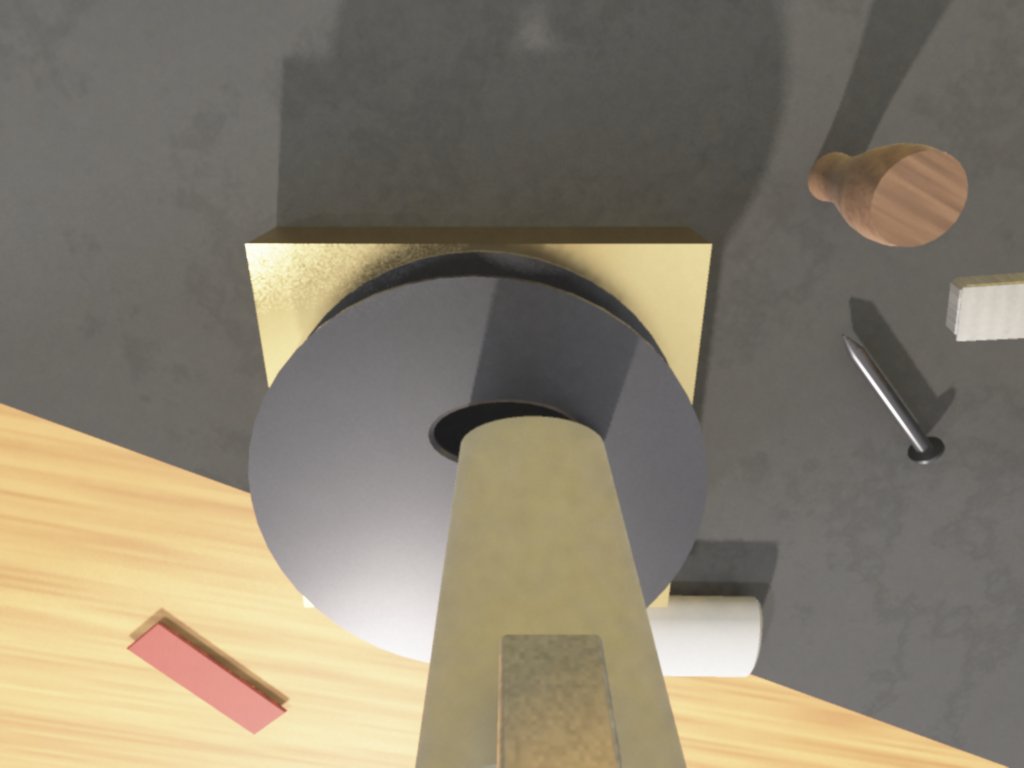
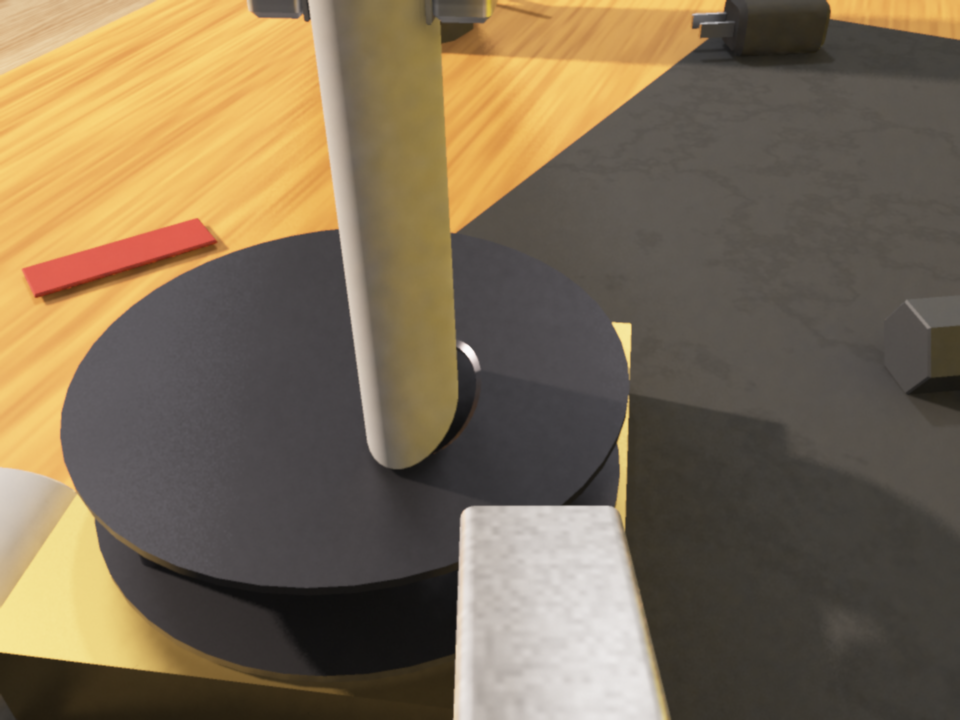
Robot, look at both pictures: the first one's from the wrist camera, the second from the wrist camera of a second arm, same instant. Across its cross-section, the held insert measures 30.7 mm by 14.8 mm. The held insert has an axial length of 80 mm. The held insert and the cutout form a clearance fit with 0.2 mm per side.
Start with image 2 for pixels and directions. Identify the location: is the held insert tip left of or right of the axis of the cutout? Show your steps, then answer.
Tip at (413, 411), cutout at (431, 392)
Gap along the axis ≈ 0.2 mm
Pushed straight in, it lands at (413, 412)
Its miss has a component of 19.0 px left
Scale that way ≈ 5.7 px/mm
Offset = 19.0 / 5.7 = 3.3 mm
So: left

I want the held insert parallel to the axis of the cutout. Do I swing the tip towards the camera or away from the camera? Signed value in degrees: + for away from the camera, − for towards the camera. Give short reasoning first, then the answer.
If it were straight, the held insert would be seen about 49° from end-on
It's seen about 49° from end-on
Its tail end leans 49 - 49 = 0°
So: 0

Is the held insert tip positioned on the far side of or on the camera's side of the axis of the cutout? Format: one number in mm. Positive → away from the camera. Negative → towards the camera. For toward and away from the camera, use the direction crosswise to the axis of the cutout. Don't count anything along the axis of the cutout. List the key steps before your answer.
Image 2: tip at (413, 411), cutout at (431, 392)
Image 1: tip at (532, 444), cutout at (505, 435)
Let g be the gap along the axis, d the offset away from image 2's camera, and s the offset to the right in image 2
s ≈ -3.3 mm
In image 2 it looks -3.1 mm out along the axis: 0.77 g + 0.64 d + 0.01 s = -3.1
In image 1 it looks 5.7 mm across the axis (right is positive): -0.97 d - 0.26 s = 5.7
Solving: g = 0.2 mm, d = -5.0 mm
So: -5.0

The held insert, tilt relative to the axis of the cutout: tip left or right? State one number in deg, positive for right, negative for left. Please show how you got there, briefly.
Tip at (413, 411)
50 mm back along its center line: (389, 142)
If it were straight, that would be at (392, 142)
The difference has a component of 2.7 px left
At about 7.16 px/mm, that's 2.7 / 7.16 = 0.4 mm
Its tail end leans asin(0.4 / 50) = 0° that way
So: 0

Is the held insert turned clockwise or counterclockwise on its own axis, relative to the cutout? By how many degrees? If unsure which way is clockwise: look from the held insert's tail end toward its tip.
0°
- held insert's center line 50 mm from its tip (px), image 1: (541, 613)
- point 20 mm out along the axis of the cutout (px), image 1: (504, 486)
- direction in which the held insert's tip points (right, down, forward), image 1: [0.00, -0.41, 0.91]
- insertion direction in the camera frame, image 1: [0.00, -0.40, 0.91]
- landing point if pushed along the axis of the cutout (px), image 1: (532, 444)
